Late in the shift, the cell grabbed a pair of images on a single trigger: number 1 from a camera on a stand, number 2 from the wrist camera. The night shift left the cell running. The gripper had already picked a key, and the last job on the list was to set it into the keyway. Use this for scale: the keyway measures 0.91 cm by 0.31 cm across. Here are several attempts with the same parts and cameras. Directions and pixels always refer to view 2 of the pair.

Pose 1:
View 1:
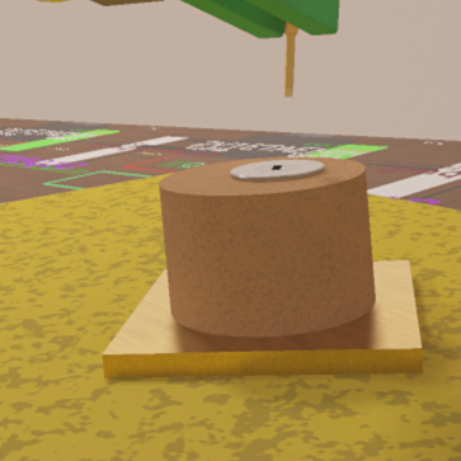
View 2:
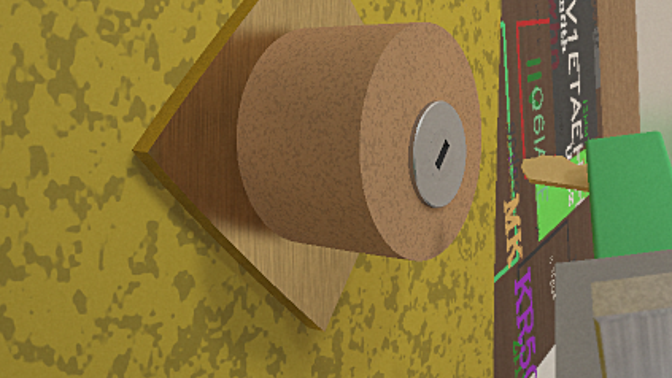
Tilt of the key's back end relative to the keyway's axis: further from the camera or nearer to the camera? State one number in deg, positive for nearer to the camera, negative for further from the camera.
-4

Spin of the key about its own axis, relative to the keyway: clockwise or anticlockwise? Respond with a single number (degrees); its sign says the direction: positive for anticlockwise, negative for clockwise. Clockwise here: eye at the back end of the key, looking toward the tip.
8

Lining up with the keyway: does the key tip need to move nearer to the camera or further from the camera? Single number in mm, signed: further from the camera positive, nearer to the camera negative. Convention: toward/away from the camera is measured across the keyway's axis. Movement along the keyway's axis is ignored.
-5
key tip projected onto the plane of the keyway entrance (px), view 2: [450, 162]
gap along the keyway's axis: 22 mm

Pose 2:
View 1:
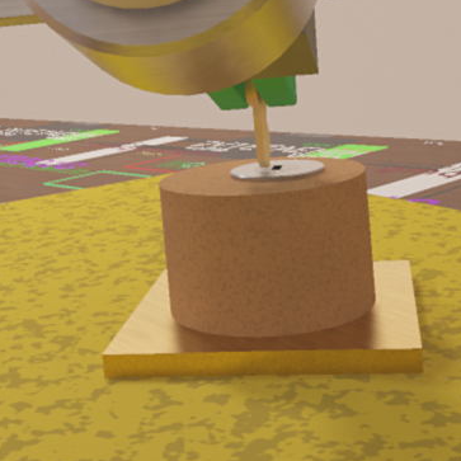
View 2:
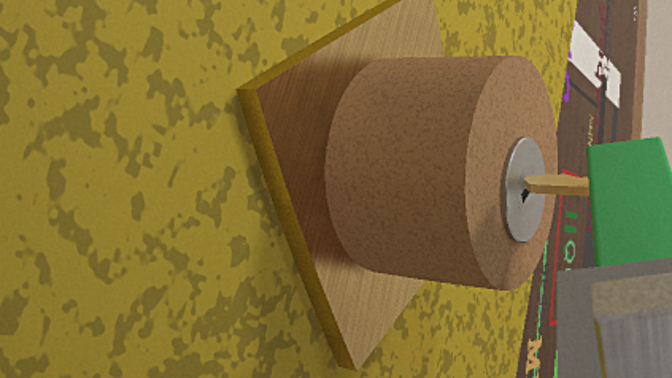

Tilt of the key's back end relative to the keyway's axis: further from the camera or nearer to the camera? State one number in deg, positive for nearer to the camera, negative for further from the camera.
0

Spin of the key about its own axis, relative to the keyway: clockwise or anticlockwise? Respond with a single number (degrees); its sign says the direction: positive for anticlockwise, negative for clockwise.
-9

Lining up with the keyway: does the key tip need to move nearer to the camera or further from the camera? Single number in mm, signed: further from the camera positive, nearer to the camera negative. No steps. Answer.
3
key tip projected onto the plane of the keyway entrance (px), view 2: [523, 182]
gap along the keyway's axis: 1 mm

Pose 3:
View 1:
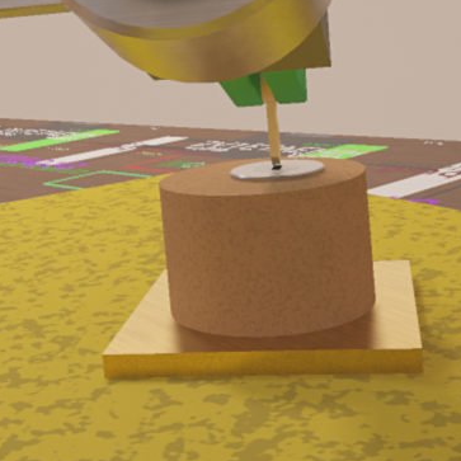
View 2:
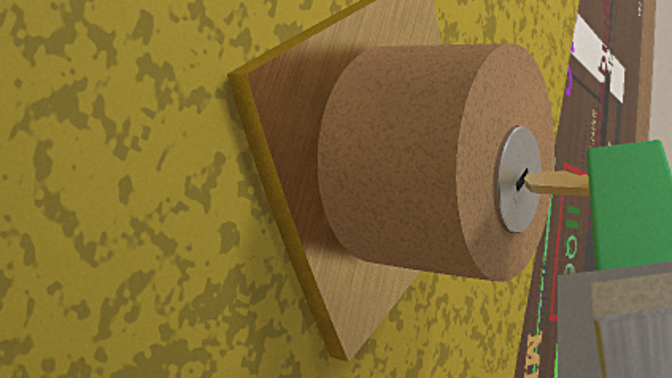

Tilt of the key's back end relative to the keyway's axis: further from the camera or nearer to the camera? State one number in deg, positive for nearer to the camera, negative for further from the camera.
0

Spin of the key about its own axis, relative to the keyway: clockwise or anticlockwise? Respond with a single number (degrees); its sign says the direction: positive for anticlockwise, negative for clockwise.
0

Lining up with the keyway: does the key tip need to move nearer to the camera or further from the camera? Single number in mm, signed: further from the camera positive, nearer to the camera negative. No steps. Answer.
0
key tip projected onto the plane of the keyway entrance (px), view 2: [522, 179]
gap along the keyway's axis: 1 mm

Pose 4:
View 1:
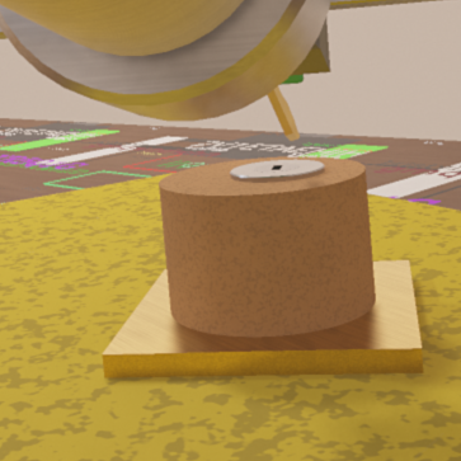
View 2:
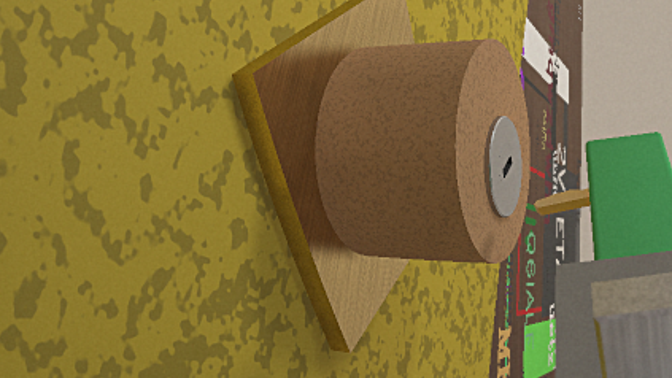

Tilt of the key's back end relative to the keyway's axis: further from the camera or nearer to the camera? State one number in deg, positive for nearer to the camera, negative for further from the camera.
17

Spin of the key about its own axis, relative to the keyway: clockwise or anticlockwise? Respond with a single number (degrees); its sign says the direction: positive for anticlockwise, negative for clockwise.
-7

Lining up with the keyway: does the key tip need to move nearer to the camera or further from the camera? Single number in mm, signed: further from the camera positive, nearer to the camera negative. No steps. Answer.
5
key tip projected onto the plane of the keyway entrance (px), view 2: [502, 206]
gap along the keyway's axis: 10 mm
